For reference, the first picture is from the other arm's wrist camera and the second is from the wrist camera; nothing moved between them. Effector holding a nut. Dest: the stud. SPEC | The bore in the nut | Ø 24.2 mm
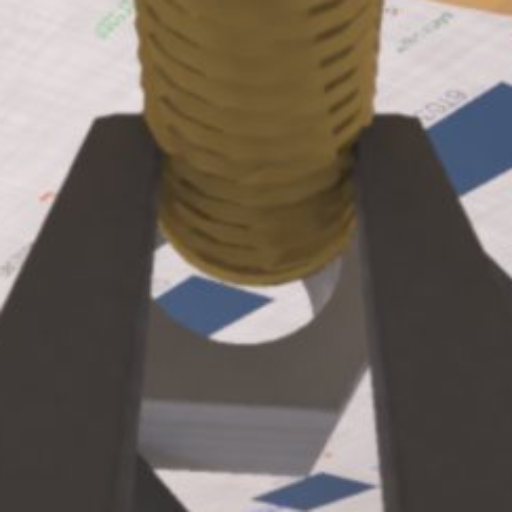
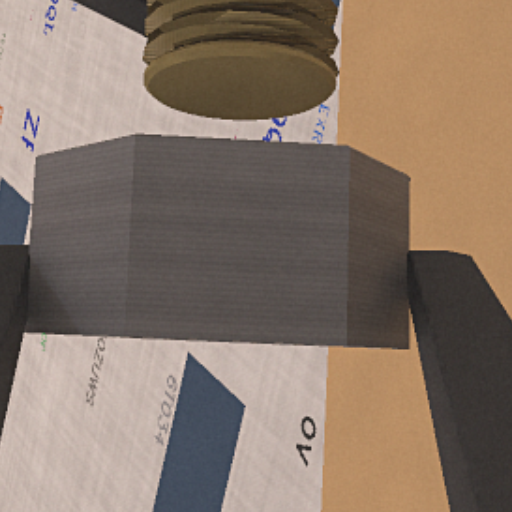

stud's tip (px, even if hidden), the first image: (258, 198)
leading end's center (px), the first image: (239, 242)
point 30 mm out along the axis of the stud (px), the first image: (258, 332)
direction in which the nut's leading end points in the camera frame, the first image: [0.13, -0.65, -0.75]
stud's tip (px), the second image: (239, 90)
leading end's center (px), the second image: (224, 165)
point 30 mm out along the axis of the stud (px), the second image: (233, 343)
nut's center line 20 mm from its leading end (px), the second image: (218, 337)
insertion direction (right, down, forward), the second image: [0.03, -0.93, 0.37]
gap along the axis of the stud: 9 mm
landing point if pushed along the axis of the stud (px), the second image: (226, 95)
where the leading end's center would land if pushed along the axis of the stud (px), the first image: (238, 199)
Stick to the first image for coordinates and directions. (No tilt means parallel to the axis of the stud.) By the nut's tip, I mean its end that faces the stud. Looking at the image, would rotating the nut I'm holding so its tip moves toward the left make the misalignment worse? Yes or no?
No
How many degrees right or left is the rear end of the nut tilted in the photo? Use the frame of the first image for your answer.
8° left.
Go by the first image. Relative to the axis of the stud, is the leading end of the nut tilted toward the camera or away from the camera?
toward
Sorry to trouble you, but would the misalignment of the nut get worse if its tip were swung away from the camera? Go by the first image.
No
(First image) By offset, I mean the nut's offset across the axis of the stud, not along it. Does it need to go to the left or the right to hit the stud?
right
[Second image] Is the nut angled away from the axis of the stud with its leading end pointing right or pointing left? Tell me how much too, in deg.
right, 1°
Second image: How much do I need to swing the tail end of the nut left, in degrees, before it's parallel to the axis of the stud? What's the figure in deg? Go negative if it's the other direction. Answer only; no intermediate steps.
-1
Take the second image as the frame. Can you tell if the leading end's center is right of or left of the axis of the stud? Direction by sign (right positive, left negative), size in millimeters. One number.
-1
